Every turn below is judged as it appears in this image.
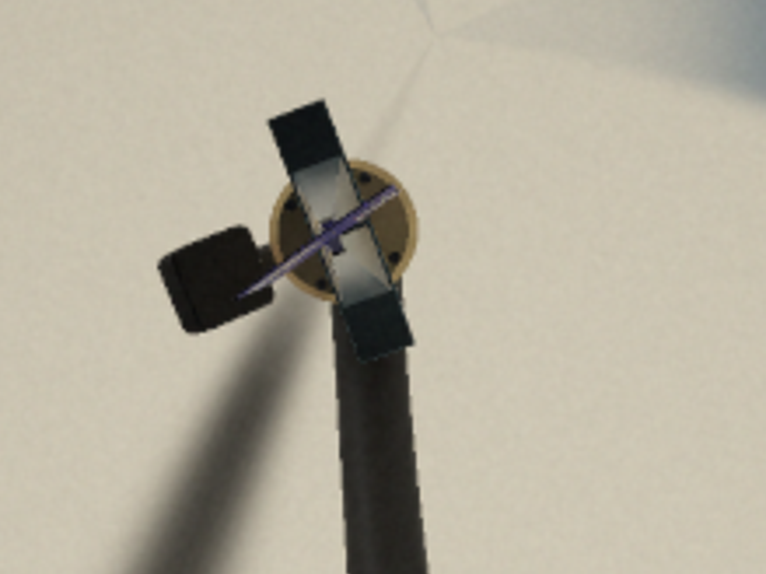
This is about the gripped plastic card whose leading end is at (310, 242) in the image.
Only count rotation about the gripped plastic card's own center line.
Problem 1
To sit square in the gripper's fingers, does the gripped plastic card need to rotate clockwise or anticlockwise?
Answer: Clockwise
